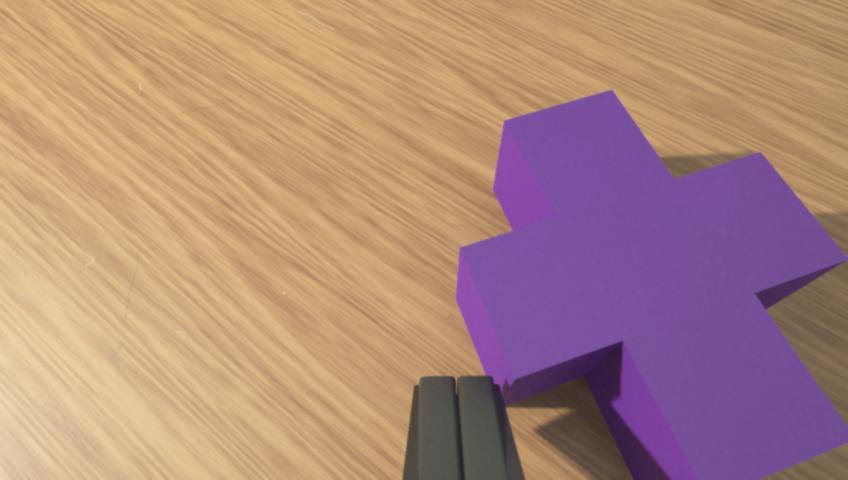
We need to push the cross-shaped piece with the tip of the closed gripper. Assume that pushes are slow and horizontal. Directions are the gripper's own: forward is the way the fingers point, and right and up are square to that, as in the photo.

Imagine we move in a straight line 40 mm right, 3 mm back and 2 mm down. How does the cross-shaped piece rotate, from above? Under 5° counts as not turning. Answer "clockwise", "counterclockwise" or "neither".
counterclockwise

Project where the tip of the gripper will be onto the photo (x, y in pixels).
(658, 411)

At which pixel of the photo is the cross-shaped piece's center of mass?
(627, 281)
